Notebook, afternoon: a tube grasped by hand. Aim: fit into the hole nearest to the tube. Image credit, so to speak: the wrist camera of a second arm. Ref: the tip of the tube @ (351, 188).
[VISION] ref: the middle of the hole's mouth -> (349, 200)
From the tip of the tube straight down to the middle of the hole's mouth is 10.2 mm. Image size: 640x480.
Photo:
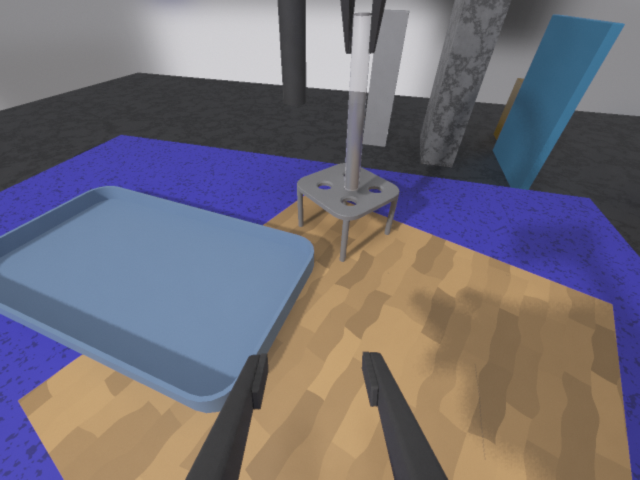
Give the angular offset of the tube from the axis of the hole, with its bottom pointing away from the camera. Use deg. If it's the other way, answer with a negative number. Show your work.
If it were straight, the tube would be seen about 59° from end-on
It's seen about 71° from end-on
Its top leans 71 - 59 = 12° farther from the camera, so its bottom points closer to the camera
So: -12
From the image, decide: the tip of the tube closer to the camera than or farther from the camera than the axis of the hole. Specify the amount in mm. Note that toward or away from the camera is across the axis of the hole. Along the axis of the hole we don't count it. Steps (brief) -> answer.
Bottom at (351, 188), hole at (349, 200)
Gap along the axis ≈ 10.2 mm
Pushed straight in, it lands at (350, 200)
Its miss has a component of 0.6 px farther from the camera
Scale that way ≈ 0.71 px/mm
Offset = 0.6 / 0.71 = 0.8 mm
So: farther, 0.8 mm
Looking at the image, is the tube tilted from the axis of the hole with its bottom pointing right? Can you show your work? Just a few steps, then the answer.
Bottom at (351, 188)
50 mm back along its center line: (356, 117)
If it were straight, that would be at (358, 120)
The difference has a component of 2.9 px left
At about 1.54 px/mm, that's 2.9 / 1.54 = 1.9 mm
Its top leans asin(1.9 / 50) = 2° that way, so its bottom points right
So: yes
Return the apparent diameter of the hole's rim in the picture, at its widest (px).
15 px
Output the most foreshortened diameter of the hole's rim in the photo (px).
8 px
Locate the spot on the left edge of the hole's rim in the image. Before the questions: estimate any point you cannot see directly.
(341, 200)
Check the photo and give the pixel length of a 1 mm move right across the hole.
1.3
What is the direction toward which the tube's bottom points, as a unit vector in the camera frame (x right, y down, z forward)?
[-0.01, 0.87, 0.50]
